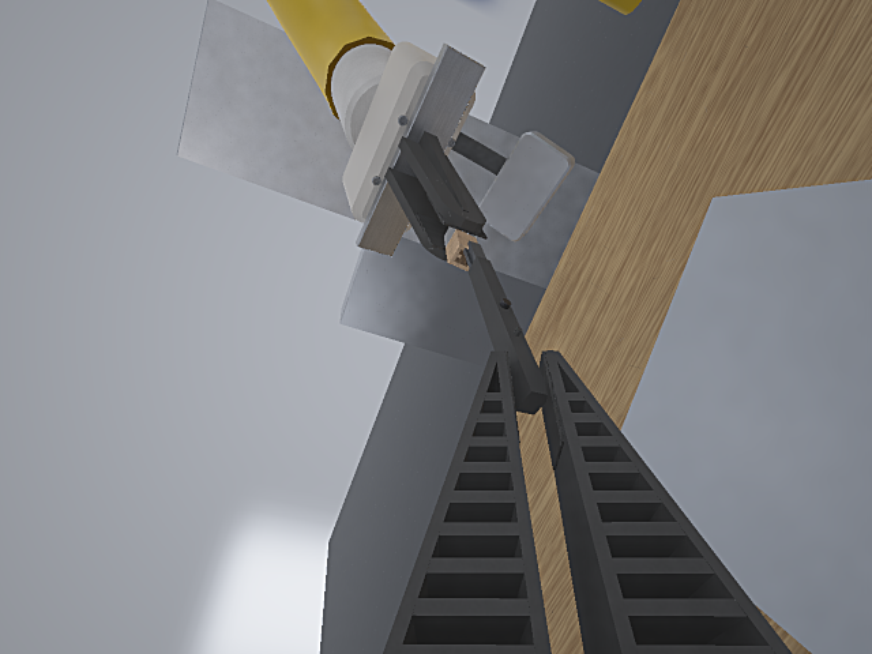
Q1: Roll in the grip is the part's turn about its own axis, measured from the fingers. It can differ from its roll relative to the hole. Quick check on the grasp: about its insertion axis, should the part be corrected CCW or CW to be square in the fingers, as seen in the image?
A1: CCW
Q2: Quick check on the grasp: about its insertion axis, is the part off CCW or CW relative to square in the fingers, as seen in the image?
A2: CW
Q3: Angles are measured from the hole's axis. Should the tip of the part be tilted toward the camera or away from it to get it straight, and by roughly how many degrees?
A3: Away from the camera, 6°
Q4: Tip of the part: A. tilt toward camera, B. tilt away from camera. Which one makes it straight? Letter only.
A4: B
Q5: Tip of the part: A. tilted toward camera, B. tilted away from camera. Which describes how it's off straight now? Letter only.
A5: A
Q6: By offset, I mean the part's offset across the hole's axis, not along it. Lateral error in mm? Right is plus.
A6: 3.7 mm
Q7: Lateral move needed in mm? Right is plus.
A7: -3.7 mm
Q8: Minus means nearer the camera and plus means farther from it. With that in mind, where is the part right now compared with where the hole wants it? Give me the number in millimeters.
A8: -4.7 mm
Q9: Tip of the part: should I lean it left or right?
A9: Right.
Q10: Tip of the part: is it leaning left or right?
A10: Left.
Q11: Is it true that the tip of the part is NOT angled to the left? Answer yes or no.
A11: no
